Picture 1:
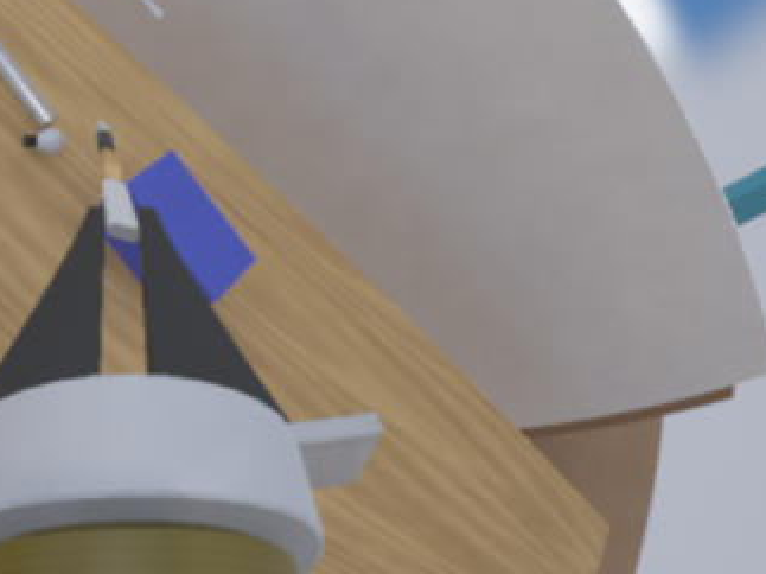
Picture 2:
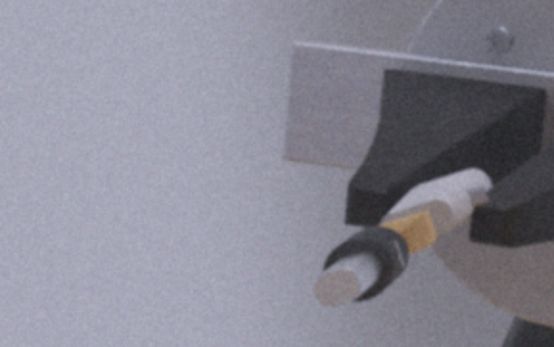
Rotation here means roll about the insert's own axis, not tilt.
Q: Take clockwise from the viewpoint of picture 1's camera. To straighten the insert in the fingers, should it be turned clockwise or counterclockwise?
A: counterclockwise
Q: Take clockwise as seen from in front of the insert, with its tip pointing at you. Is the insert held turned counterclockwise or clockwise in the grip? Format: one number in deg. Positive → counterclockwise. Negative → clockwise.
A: 24
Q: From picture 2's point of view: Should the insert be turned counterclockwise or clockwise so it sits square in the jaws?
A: clockwise
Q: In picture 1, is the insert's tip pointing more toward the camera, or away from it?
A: away
